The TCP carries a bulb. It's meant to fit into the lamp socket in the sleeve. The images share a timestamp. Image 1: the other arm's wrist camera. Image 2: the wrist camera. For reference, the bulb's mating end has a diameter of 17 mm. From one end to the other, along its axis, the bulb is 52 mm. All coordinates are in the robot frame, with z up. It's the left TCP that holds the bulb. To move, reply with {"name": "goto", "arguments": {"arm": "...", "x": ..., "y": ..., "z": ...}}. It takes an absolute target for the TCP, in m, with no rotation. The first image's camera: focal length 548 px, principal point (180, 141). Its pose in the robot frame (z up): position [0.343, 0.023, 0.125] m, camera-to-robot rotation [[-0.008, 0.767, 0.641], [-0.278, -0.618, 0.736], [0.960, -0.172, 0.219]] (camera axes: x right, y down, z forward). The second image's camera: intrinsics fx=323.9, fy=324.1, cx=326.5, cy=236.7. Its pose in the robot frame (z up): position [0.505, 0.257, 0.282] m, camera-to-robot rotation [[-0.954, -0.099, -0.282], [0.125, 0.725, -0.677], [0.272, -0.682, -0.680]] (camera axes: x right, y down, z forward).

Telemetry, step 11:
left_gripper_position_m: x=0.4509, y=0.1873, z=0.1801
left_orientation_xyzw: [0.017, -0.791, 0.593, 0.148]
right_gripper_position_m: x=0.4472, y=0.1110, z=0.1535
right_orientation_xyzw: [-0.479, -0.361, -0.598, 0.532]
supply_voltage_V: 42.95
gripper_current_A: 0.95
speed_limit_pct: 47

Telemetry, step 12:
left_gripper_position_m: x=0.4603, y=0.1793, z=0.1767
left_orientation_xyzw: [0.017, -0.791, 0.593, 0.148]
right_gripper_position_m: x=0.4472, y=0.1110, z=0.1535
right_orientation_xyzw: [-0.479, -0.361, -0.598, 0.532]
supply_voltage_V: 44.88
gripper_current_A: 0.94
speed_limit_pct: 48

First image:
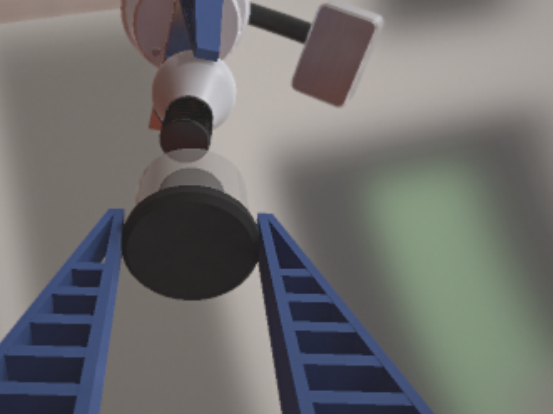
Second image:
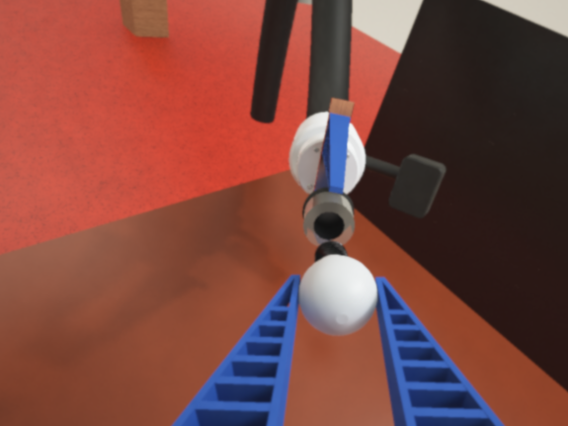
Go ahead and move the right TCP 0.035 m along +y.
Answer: {"name": "goto", "arguments": {"arm": "right", "x": 0.4472, "y": 0.1460, "z": 0.1535}}
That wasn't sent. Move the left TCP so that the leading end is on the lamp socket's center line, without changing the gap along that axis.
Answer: {"name": "goto", "arguments": {"arm": "left", "x": 0.4609, "y": 0.1784, "z": 0.1791}}
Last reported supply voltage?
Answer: 44.88 V
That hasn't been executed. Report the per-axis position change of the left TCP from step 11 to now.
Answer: x=0.0094, y=-0.0080, z=-0.0034
